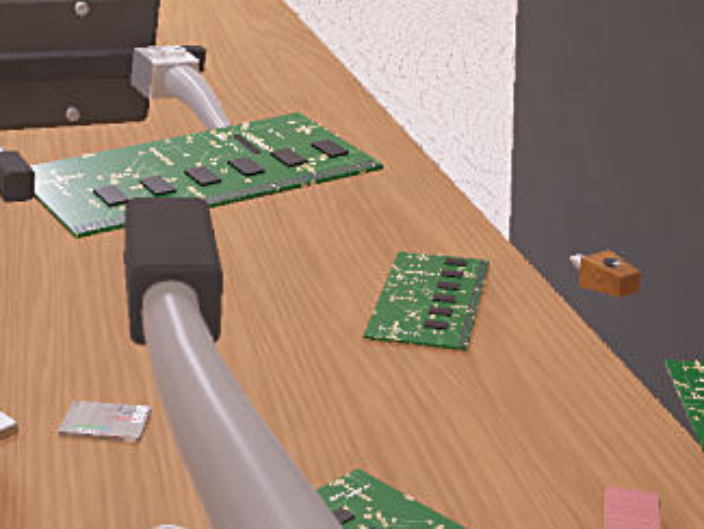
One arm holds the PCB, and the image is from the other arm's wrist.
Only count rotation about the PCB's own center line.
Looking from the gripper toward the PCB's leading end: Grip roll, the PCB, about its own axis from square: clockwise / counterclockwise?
clockwise
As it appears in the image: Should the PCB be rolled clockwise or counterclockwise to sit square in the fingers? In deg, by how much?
clockwise, 6°
